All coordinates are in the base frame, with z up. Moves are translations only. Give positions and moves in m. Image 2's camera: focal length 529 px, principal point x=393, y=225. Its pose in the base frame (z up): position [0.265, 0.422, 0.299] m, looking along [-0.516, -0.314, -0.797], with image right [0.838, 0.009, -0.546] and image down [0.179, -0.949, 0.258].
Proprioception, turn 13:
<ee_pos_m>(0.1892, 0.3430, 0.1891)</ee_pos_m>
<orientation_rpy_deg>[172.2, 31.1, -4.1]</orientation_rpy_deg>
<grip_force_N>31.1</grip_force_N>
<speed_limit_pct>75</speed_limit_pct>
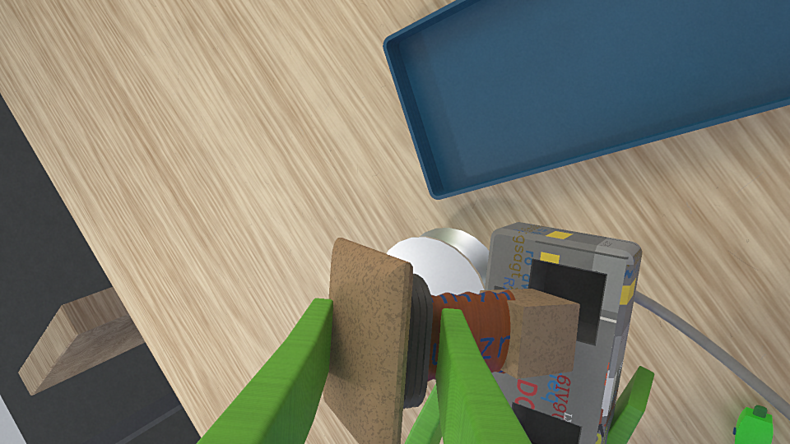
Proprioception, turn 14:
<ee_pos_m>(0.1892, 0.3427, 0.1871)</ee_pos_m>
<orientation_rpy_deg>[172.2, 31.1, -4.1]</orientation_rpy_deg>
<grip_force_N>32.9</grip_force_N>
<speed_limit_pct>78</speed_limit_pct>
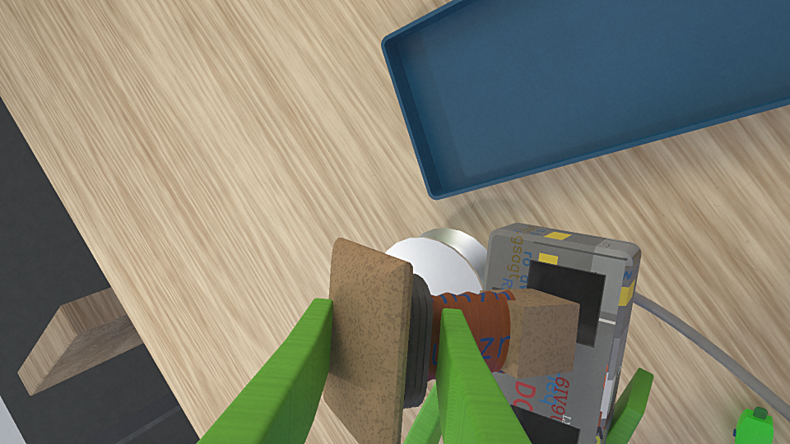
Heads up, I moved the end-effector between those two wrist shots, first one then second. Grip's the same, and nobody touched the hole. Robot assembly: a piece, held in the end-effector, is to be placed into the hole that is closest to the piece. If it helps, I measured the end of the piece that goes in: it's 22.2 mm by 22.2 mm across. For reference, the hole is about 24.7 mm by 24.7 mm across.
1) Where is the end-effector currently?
(0.1892, 0.3427, 0.1871)
